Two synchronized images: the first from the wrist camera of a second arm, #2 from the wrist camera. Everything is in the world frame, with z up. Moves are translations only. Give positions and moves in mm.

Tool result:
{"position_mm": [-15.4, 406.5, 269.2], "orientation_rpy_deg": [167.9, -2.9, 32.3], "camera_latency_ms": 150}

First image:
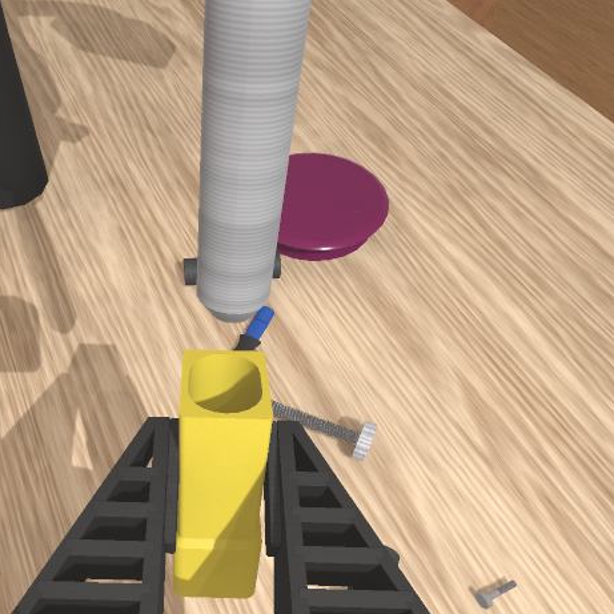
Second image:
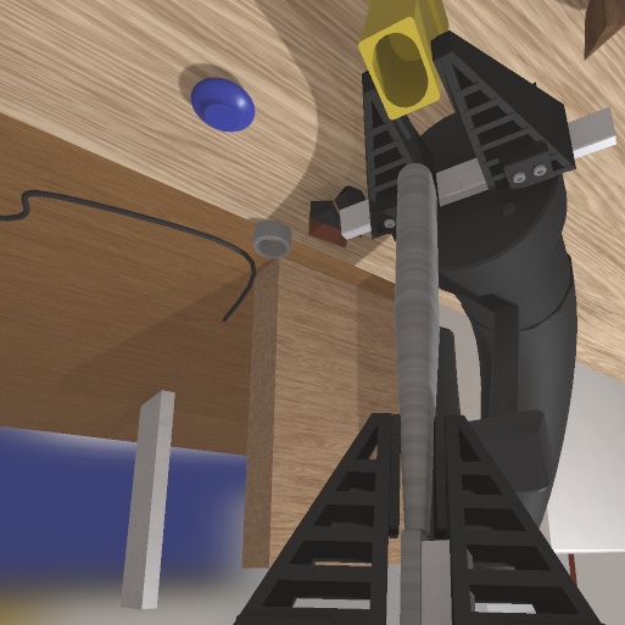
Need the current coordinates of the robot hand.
[-15.4, 406.5, 269.2]
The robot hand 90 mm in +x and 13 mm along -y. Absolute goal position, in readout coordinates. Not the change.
[74.6, 393.5, 269.2]
